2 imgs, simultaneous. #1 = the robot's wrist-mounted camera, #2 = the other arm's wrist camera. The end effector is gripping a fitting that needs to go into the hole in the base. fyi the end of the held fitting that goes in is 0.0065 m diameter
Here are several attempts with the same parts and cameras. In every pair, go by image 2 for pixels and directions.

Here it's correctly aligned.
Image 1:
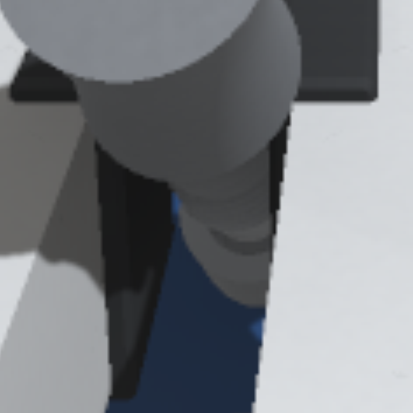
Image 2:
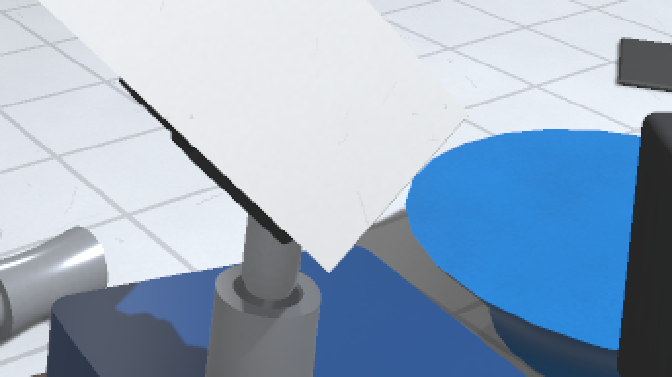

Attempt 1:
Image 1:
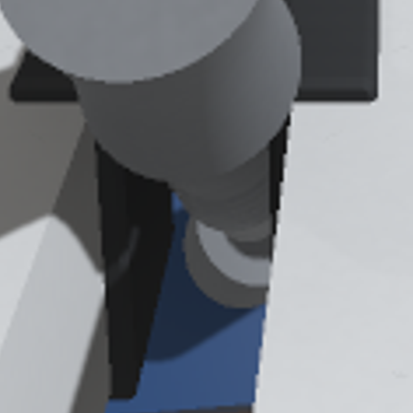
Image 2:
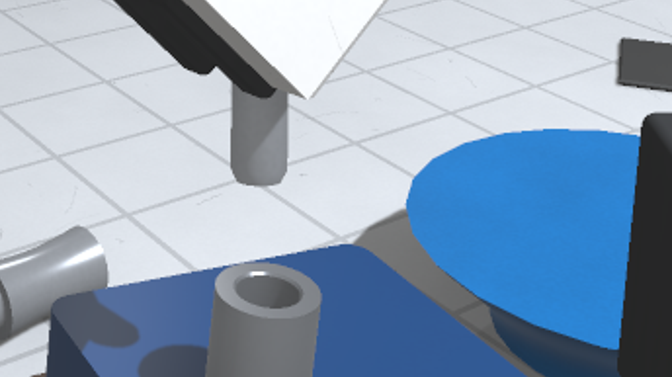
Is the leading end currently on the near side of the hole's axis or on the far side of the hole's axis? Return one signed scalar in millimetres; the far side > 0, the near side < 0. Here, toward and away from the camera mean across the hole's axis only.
+1.4

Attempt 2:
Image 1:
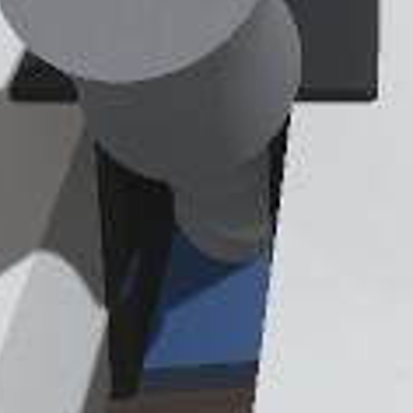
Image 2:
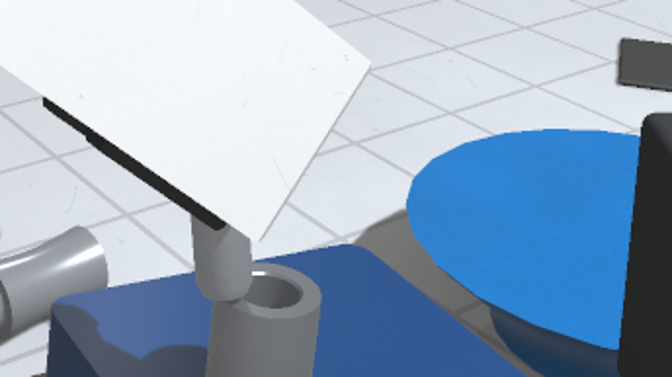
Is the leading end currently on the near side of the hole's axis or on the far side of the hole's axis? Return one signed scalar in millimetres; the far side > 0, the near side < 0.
-2.9

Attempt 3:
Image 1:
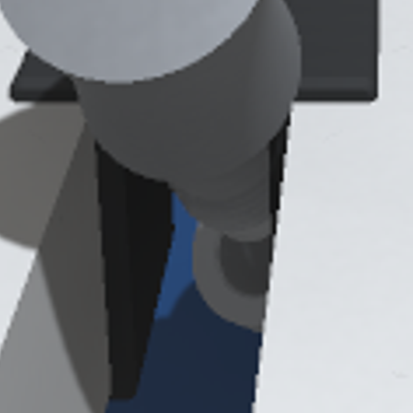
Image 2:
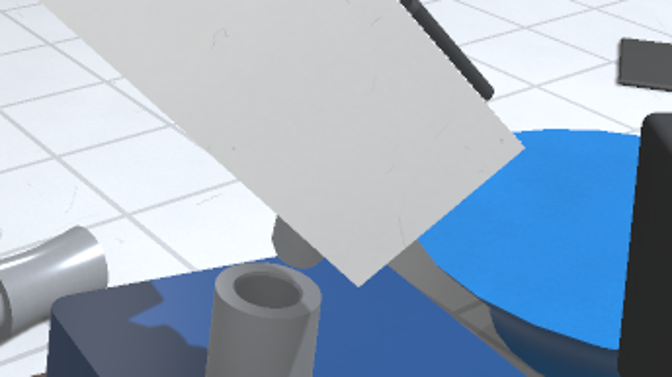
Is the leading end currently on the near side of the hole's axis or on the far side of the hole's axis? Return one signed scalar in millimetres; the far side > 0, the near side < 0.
+0.6

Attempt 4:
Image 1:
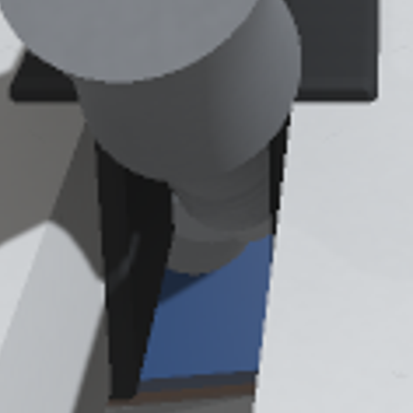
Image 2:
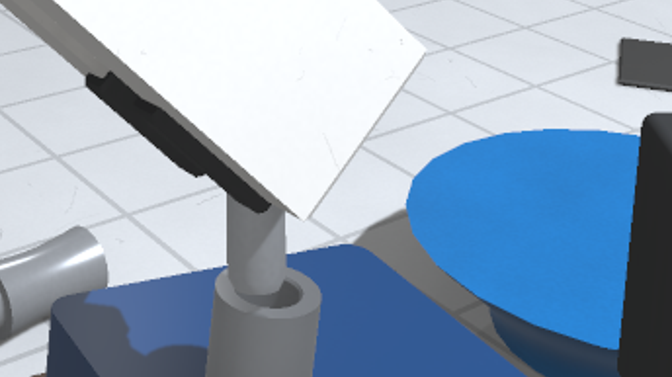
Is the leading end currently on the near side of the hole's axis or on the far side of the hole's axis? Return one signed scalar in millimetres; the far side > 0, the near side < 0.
-4.6

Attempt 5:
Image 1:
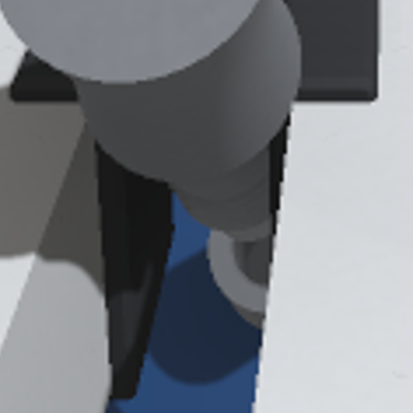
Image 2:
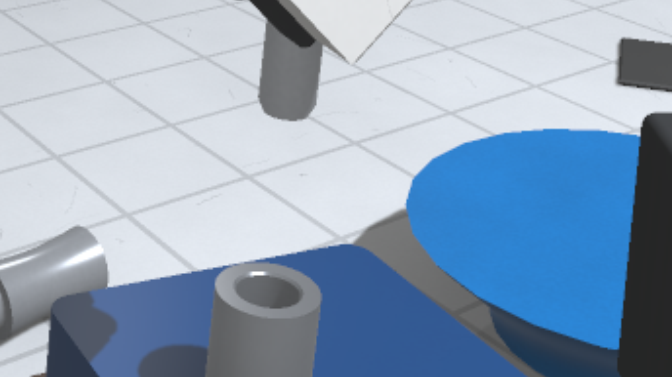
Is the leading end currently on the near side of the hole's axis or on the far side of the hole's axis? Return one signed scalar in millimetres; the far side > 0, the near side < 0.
-0.2
